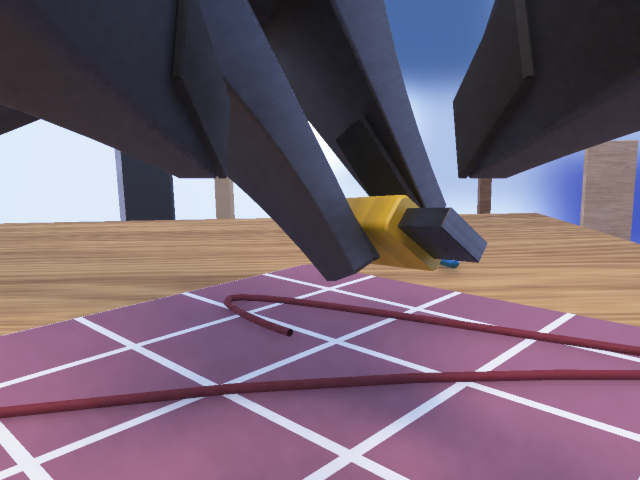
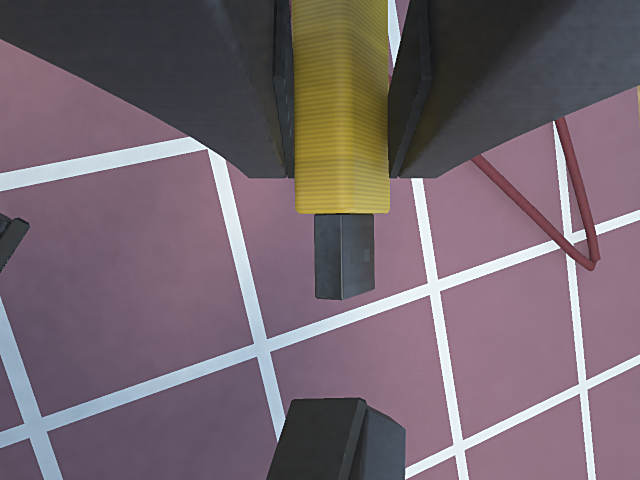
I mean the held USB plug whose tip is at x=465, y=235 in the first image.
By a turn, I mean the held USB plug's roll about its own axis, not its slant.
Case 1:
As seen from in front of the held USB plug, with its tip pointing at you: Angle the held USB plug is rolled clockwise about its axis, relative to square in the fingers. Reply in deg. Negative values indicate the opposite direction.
-27

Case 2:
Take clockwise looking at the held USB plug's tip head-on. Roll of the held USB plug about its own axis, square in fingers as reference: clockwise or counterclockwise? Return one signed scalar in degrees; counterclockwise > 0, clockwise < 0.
27

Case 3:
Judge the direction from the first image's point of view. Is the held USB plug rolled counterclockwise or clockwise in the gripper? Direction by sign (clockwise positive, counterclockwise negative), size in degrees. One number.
-27

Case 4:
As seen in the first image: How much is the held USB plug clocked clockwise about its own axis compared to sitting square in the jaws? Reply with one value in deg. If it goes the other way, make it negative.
-27
